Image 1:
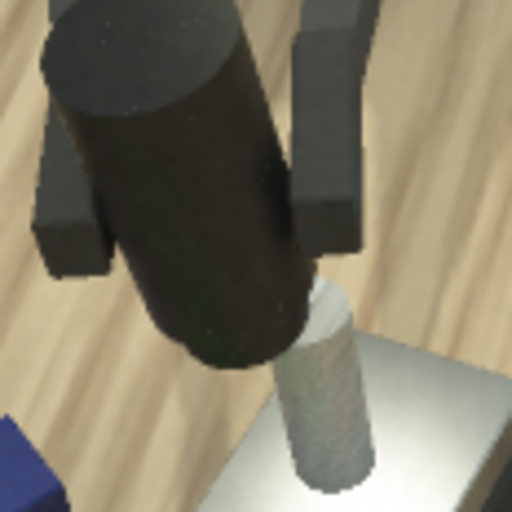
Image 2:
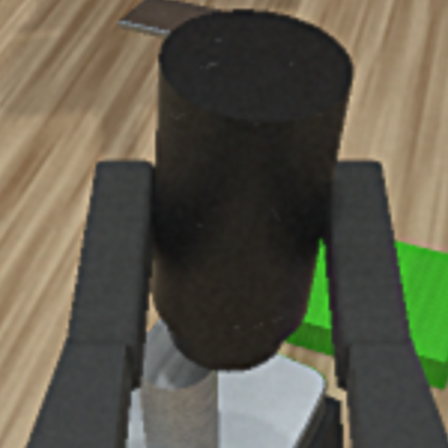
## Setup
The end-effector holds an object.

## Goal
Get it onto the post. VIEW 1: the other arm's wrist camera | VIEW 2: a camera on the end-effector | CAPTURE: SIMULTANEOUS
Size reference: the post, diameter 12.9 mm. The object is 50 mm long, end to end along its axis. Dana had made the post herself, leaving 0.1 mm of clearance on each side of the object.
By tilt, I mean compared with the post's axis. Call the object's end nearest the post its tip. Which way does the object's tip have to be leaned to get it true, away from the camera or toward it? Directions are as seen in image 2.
Away

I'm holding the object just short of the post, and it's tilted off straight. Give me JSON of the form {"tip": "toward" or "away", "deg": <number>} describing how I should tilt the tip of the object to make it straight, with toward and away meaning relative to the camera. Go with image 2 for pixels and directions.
{"tip": "away", "deg": 2}

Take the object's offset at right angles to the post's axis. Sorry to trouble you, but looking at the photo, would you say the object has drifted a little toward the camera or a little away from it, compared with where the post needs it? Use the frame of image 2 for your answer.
away

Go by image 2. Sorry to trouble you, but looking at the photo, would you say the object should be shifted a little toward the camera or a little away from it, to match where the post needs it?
toward

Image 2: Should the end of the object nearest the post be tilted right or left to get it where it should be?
right

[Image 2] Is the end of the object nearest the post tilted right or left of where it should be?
left

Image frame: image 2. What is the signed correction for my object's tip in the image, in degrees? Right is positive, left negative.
5°

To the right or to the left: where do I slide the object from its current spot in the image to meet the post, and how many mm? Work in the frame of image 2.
To the left, 8 mm

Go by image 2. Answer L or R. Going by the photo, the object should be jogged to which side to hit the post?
L
